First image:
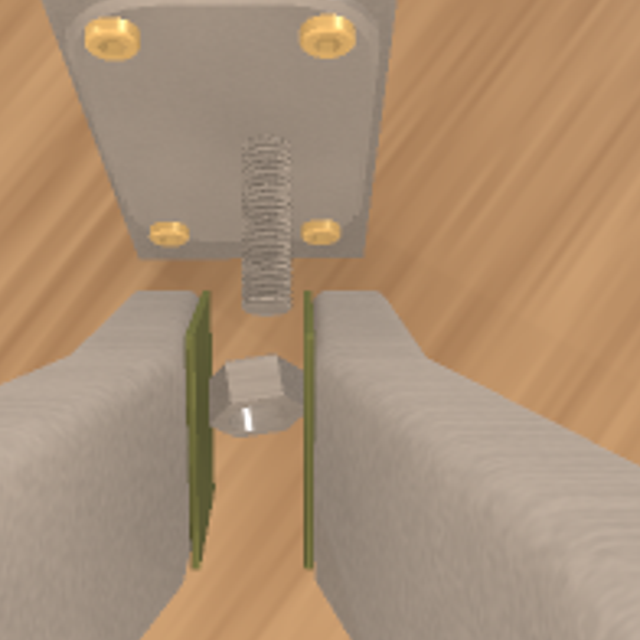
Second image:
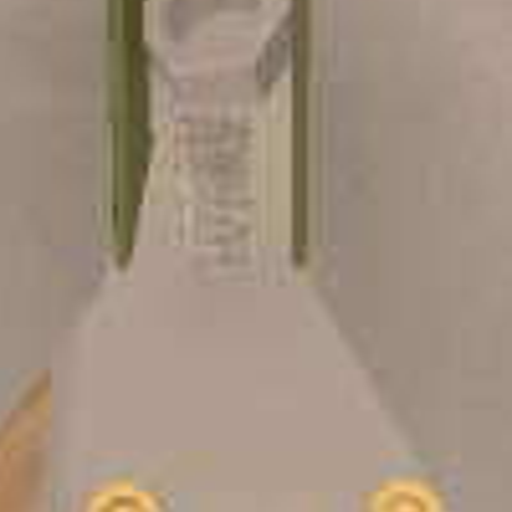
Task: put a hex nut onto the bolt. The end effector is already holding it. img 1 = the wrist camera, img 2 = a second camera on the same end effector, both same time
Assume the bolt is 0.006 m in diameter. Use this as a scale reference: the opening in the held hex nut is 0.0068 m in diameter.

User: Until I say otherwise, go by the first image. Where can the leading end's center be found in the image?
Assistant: (252, 375)

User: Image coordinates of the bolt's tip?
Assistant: (266, 308)

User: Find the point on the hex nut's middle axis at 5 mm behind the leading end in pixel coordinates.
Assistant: (259, 416)

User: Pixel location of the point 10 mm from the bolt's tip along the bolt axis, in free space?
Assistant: (266, 393)

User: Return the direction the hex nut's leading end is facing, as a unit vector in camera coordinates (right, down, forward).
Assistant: [-0.16, -0.90, 0.40]

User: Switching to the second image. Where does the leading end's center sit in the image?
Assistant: (225, 50)

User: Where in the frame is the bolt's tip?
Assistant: (210, 98)

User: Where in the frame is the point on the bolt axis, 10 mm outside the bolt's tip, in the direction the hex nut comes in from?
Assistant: (204, 9)

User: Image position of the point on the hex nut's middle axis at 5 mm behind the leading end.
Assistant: (211, 13)

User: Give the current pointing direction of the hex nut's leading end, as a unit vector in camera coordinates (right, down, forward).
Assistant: [0.16, 0.53, 0.83]

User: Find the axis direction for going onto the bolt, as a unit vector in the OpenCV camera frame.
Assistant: [0.01, 0.67, 0.74]

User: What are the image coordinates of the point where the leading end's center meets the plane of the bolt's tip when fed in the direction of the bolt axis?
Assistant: (229, 127)

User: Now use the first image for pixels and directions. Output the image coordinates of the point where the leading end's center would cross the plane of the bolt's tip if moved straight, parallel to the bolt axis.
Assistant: (252, 300)

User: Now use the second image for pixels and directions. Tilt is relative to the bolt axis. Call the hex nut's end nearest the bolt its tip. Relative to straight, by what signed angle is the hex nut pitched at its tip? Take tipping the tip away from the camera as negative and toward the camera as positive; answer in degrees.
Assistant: -9°

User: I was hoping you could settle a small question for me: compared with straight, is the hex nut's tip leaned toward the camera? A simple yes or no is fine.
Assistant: No
